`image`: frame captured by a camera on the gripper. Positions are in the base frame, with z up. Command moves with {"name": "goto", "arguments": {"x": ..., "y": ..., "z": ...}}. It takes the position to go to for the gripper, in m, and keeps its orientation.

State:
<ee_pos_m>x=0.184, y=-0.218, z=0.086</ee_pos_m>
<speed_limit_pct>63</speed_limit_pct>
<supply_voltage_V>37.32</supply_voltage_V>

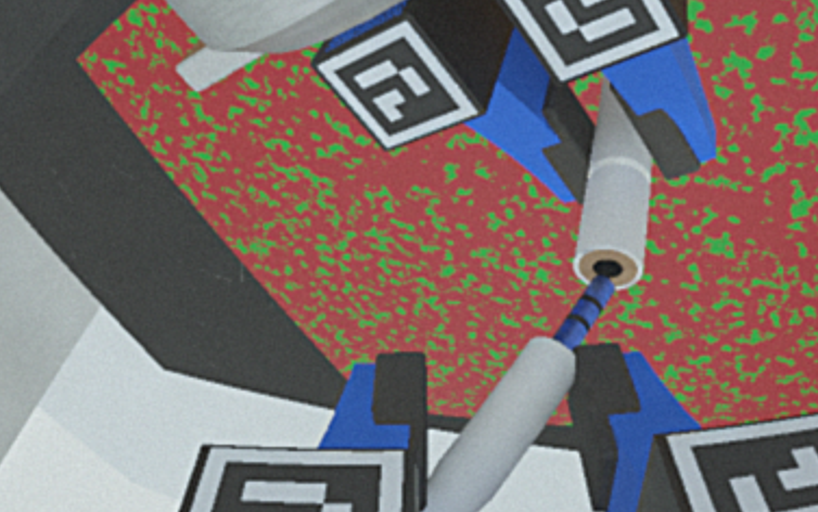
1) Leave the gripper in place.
{"name": "goto", "arguments": {"x": 0.184, "y": -0.218, "z": 0.086}}
